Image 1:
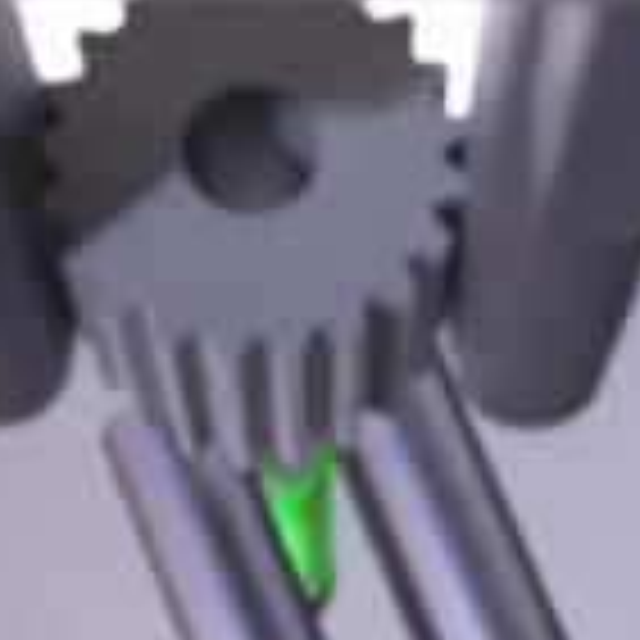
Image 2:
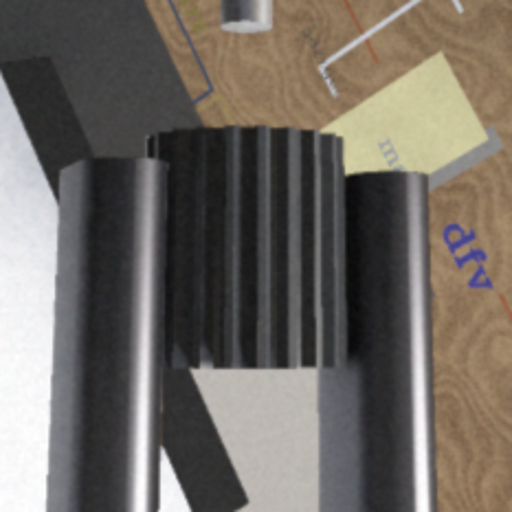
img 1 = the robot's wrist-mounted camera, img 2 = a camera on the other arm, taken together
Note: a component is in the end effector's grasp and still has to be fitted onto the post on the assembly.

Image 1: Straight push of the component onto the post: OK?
Yes. It's lined up and straight, so slide it straight on.
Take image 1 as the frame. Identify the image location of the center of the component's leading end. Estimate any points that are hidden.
(262, 287)
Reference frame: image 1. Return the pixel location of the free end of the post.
(267, 345)
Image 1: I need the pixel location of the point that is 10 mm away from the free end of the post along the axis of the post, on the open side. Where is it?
(263, 297)
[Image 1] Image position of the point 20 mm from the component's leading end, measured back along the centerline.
(252, 167)
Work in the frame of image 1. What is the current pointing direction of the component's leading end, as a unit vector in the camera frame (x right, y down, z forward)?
[0.00, 0.22, 0.98]
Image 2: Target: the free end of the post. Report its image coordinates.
(246, 27)
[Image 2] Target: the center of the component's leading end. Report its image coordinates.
(245, 139)
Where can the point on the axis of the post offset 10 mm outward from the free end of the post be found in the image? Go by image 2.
(245, 121)
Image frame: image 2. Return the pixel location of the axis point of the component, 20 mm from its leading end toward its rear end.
(243, 340)
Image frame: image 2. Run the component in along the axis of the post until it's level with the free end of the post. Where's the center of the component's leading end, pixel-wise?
(246, 27)
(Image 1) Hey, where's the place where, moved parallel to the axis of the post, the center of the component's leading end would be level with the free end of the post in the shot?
(267, 345)
